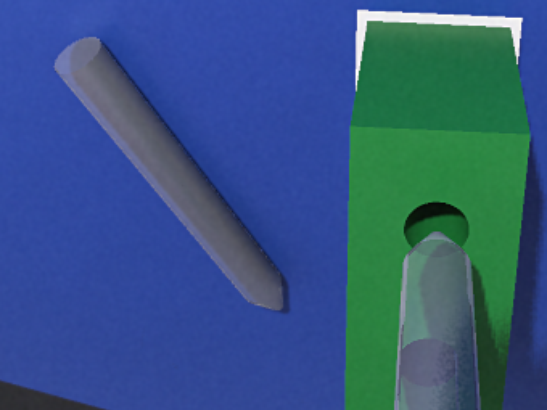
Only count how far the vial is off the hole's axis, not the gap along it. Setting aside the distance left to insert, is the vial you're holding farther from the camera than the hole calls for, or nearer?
Nearer
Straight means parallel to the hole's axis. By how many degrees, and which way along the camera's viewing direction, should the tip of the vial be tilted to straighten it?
5° toward the camera
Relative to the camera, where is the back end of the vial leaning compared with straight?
Toward the camera
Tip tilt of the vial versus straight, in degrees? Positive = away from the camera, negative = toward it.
+5°
